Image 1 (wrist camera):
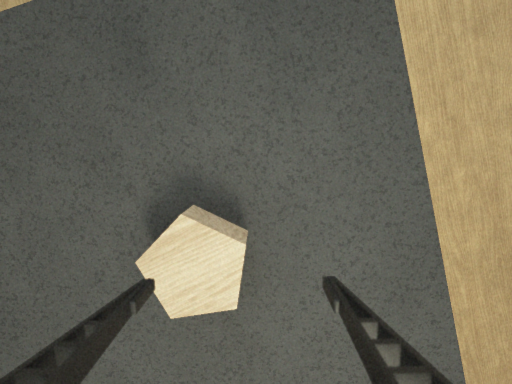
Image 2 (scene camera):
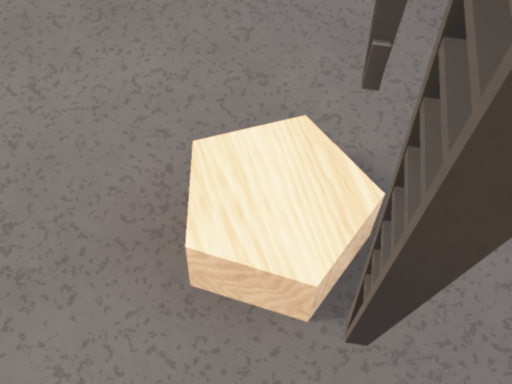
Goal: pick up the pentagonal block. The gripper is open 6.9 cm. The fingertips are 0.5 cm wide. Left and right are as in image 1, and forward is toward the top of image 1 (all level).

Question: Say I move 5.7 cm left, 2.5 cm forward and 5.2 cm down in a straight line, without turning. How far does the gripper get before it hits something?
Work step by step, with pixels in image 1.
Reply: Path of the gripper's tip: [238, 282] to [152, 199]
Height above the table: 8.5 cm to 3.3 cm
Nothing is in the way.
Answer: All the way
